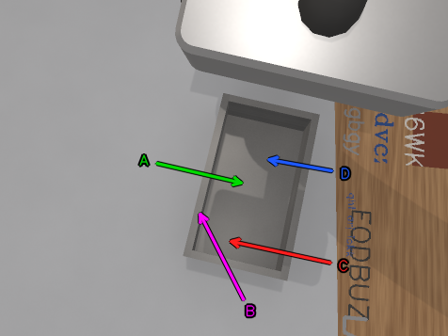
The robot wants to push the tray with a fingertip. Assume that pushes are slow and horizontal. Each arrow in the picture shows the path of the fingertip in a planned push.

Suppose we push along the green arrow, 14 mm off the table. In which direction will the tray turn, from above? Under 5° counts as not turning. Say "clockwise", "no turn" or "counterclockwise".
no turn

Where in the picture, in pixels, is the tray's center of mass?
[251, 187]

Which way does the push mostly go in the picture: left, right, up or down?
right

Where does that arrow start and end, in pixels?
From [157, 163] to [241, 182]
